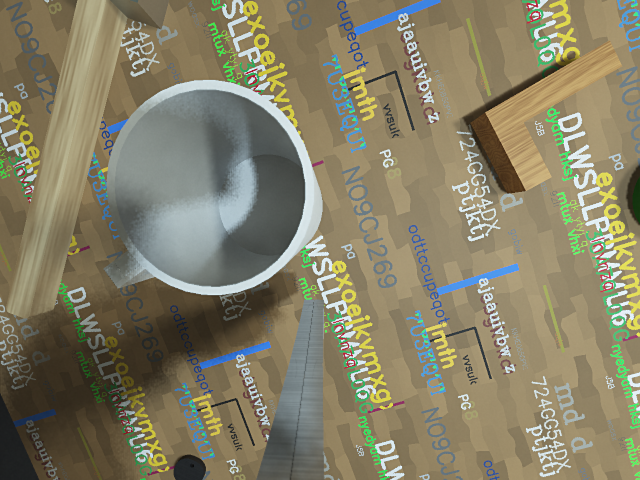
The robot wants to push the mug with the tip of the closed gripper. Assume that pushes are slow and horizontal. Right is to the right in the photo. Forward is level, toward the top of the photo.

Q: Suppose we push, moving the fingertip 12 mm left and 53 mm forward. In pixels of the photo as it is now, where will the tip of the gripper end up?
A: (295, 225)

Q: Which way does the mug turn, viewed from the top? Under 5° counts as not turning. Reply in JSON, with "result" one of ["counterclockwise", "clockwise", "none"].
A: {"result": "counterclockwise"}

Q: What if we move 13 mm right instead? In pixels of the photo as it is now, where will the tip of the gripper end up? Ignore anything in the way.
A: (335, 309)

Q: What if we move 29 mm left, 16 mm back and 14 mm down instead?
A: (274, 322)

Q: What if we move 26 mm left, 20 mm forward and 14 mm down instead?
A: (277, 272)

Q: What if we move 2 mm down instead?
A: (314, 307)
